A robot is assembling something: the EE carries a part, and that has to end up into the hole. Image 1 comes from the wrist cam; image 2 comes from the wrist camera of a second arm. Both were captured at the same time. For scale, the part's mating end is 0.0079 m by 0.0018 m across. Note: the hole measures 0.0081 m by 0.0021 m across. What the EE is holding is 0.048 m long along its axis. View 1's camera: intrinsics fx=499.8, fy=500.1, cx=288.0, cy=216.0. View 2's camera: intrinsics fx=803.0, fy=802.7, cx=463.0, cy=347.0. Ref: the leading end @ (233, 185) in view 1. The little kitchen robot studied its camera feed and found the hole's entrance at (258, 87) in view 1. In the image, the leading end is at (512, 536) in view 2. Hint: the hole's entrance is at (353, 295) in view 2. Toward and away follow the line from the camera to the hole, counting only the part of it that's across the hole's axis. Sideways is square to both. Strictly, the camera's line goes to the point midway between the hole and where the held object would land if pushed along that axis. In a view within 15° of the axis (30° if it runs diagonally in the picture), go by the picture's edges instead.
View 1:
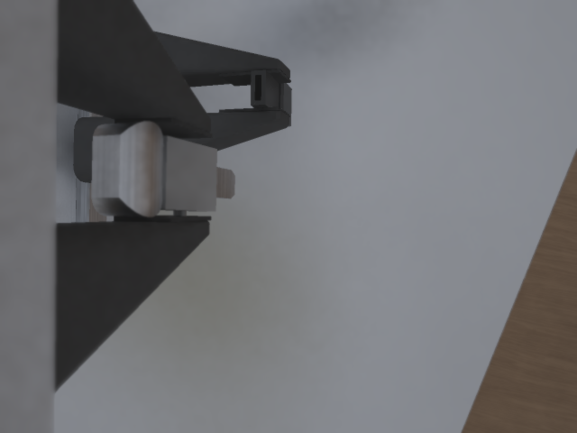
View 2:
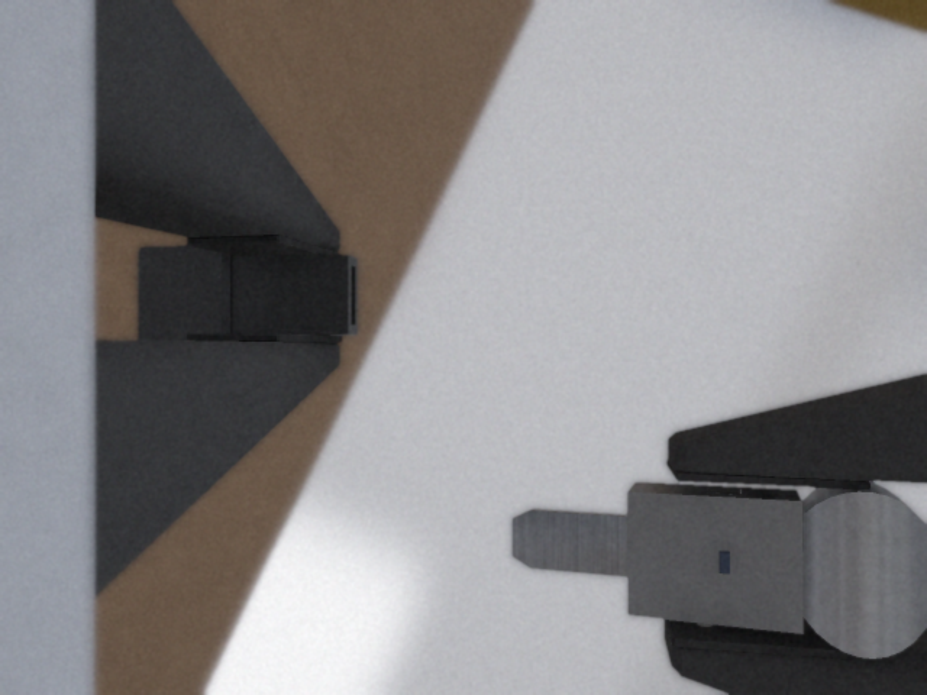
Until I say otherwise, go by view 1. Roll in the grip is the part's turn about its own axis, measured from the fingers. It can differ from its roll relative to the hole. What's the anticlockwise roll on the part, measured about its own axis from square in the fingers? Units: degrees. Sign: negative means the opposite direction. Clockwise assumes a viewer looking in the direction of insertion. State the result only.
0

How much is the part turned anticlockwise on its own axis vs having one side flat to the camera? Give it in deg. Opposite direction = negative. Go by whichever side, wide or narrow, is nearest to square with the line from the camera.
8

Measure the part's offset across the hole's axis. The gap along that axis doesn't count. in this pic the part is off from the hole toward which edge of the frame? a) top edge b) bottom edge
b

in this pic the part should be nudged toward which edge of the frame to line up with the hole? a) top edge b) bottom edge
a

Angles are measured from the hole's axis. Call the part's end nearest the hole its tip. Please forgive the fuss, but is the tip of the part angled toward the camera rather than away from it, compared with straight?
Yes

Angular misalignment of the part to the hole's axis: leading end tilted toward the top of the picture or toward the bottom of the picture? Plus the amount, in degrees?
Up, 4 degrees
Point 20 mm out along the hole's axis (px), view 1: (237, 69)
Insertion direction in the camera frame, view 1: [0.23, 0.01, 0.97]
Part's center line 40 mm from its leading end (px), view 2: (841, 561)
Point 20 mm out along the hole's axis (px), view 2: (497, 293)
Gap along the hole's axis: 22.0 mm
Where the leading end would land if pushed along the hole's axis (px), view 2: (353, 530)
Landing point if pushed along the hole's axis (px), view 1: (256, 189)
